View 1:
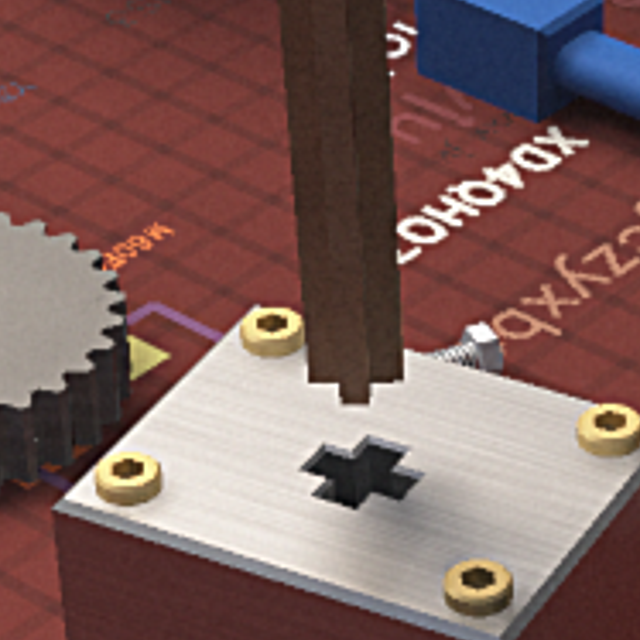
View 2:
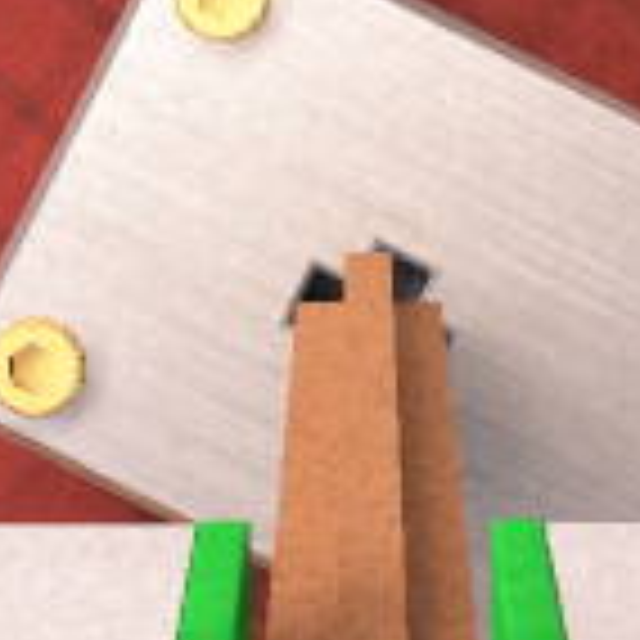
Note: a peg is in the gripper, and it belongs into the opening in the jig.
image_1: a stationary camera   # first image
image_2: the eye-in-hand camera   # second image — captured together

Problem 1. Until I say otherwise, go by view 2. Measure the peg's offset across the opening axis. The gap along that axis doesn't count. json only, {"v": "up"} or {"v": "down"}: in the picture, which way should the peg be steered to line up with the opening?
{"v": "down"}
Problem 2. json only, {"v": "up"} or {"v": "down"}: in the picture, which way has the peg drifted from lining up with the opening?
{"v": "up"}
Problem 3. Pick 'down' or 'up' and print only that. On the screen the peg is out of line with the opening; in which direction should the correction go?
down
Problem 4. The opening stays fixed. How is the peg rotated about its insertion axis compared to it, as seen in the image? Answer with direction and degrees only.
counterclockwise 26.9 degrees
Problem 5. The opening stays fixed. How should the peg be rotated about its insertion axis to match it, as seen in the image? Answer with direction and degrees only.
clockwise 26.9 degrees
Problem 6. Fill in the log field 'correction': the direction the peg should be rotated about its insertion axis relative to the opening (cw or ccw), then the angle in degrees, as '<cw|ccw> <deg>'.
cw 26.9
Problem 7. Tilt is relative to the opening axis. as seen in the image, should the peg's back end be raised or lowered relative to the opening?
it should be raised.
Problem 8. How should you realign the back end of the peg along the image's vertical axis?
Tilt it up
